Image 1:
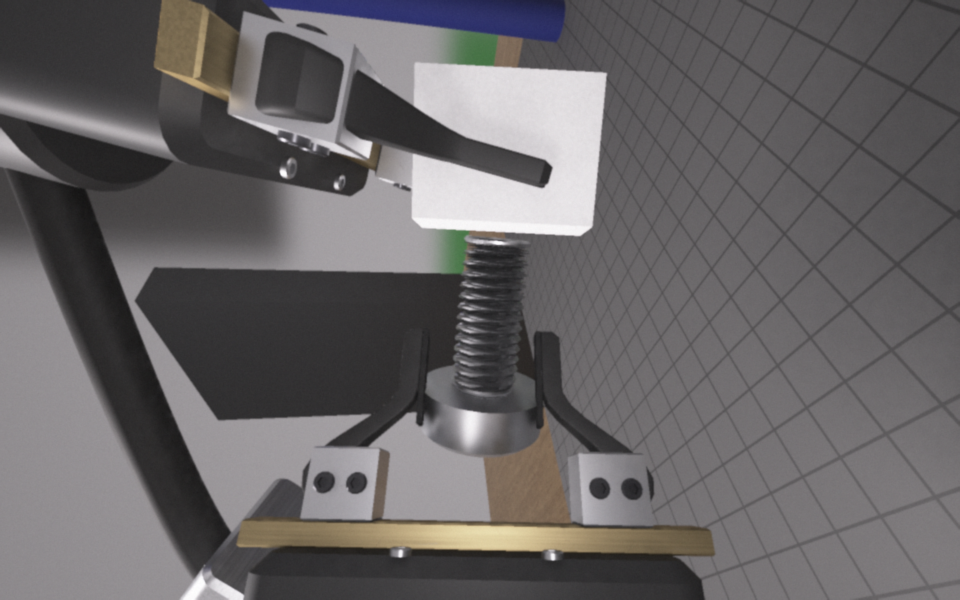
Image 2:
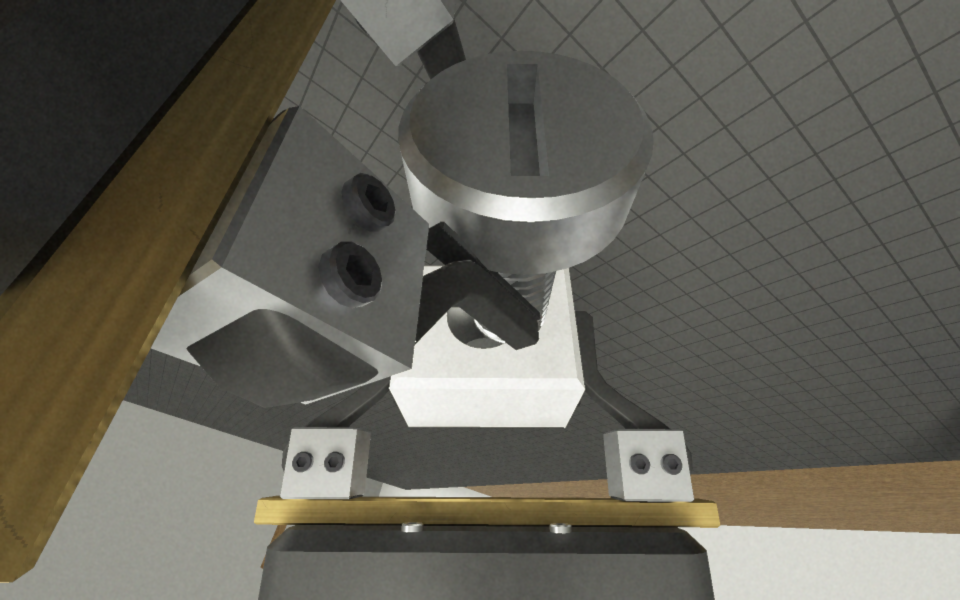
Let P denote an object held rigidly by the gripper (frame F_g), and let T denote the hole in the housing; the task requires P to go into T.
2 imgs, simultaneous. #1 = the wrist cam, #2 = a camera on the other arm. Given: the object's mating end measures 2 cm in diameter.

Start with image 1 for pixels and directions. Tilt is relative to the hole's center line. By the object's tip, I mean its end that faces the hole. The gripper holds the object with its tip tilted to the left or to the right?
The tip is tilted to the right.
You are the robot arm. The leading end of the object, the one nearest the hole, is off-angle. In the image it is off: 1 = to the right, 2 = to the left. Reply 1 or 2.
1
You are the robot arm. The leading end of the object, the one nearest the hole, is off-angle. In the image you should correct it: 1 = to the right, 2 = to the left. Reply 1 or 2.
2
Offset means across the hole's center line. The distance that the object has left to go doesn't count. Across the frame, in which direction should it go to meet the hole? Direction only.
right
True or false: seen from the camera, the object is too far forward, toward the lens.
False
